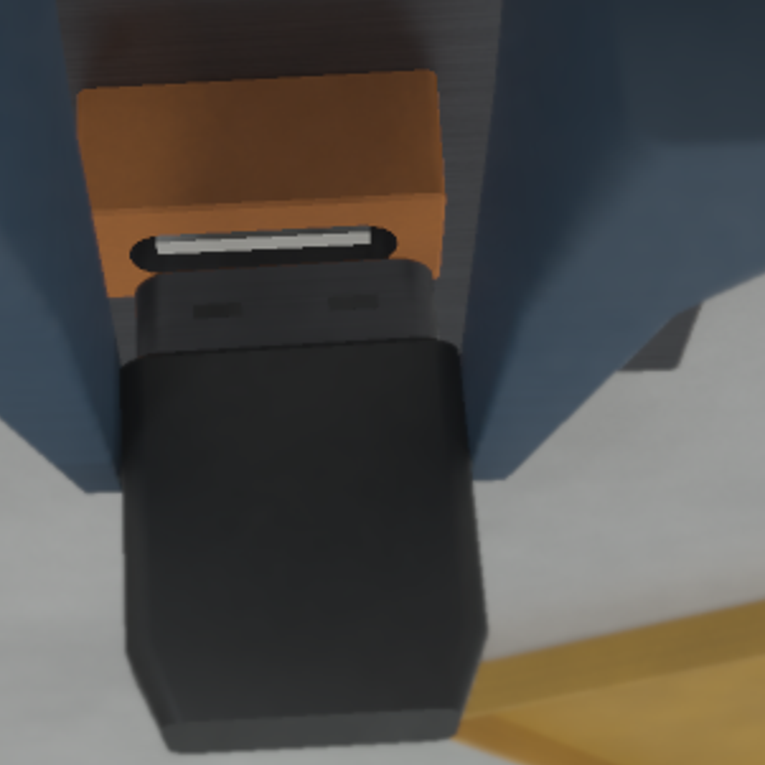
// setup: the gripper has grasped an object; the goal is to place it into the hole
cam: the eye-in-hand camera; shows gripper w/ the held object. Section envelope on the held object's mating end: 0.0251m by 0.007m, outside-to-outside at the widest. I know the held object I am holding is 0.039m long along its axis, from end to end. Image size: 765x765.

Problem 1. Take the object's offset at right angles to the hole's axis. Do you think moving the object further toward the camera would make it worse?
Yes
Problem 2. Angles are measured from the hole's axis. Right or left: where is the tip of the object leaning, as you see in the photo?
left
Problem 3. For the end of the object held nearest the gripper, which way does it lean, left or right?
right
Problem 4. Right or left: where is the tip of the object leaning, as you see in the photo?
left
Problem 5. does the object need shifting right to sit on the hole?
no
